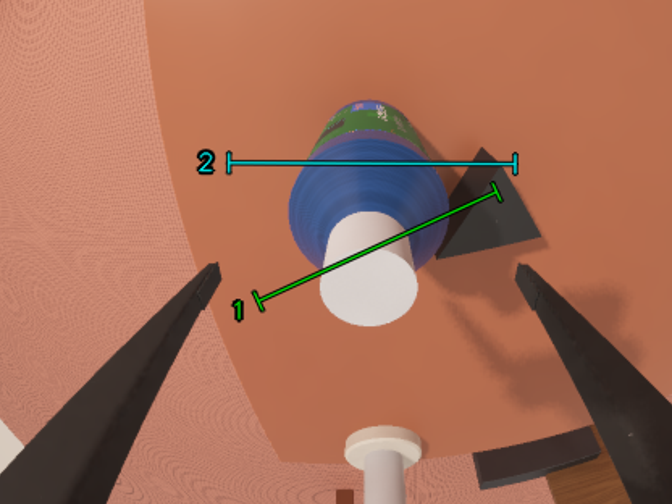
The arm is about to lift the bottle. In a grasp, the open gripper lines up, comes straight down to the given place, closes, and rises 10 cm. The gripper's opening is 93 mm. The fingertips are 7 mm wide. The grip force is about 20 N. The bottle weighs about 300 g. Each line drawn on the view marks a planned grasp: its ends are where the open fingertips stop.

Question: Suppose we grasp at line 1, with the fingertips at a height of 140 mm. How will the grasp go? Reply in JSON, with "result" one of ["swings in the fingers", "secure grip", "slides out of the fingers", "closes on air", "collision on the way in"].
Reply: {"result": "secure grip"}
